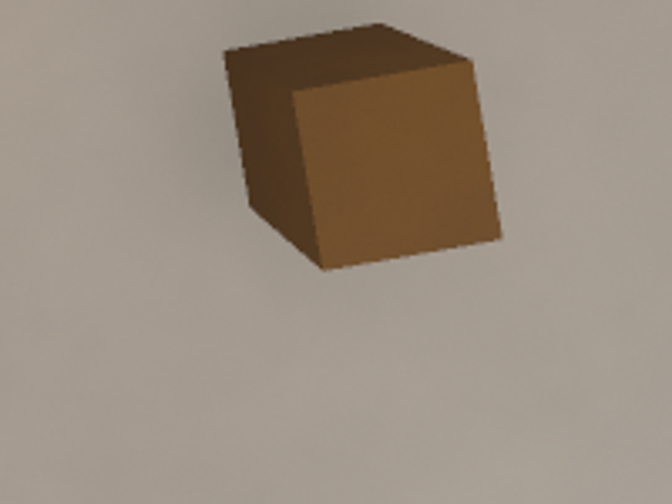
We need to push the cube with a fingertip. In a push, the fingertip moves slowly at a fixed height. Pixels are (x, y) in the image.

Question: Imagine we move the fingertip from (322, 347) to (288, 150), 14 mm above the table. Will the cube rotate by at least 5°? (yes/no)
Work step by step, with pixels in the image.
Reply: In the image, it goes mostly up.
The center of mass is at (353, 138). Projected to the push's height, it's at (344, 133).
The push's line passes left of the center of mass.
Pushing up, left of the center of mass, turns it clockwise.
Answer: yes
